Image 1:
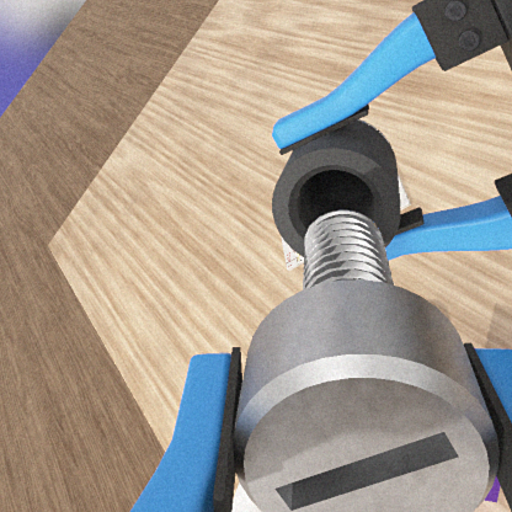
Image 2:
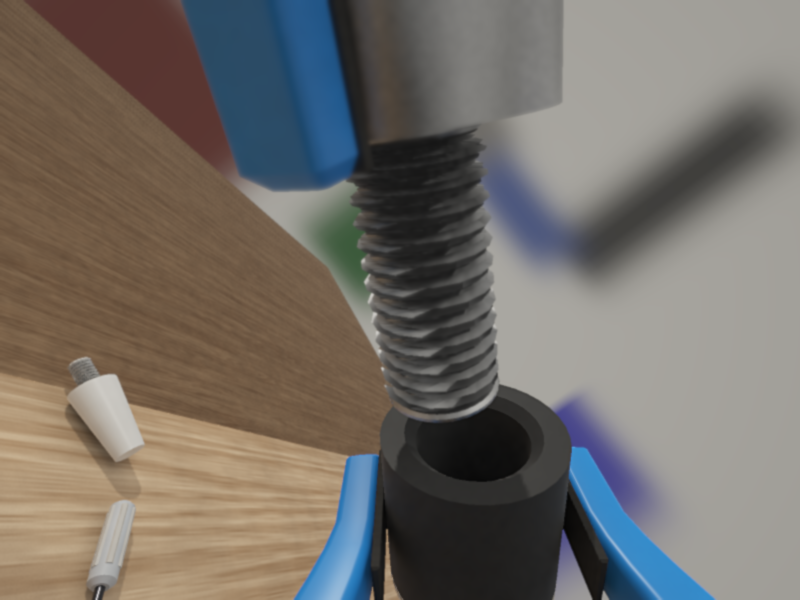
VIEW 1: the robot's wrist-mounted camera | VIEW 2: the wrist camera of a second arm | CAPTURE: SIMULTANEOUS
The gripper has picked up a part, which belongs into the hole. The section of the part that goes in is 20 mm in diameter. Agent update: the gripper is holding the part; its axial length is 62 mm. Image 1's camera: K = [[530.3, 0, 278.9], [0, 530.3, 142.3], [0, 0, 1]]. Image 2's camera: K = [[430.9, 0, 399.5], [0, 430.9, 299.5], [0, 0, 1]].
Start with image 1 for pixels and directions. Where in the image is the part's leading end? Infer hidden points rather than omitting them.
[343, 243]
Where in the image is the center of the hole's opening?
[334, 209]
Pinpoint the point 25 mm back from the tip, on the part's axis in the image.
[349, 306]
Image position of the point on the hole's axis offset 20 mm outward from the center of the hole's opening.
[328, 245]
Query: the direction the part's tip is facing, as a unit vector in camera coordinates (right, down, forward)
[0.07, -0.34, 0.94]
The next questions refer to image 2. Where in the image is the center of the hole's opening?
[472, 430]
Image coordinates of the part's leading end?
[442, 386]
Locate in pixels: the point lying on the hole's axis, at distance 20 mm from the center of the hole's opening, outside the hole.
[473, 332]
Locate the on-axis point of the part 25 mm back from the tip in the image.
[425, 252]
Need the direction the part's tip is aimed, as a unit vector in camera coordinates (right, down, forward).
[0.15, 0.89, 0.42]
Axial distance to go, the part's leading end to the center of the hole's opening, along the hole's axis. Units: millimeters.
10.0 mm
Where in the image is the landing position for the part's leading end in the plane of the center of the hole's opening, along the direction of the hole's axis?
[443, 433]
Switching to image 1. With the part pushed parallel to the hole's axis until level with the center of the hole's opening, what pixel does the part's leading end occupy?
[345, 225]
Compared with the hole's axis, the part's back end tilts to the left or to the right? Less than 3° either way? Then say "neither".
Right
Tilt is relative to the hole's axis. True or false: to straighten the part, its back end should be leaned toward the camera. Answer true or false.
true
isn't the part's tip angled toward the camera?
yes
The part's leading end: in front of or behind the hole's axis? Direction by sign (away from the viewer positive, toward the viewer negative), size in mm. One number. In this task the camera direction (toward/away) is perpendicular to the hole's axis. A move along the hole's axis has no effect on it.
4.1
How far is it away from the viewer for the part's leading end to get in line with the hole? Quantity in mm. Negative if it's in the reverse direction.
-4.1
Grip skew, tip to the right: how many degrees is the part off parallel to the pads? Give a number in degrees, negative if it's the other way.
3.6
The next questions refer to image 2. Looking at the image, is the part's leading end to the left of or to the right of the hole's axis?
Left
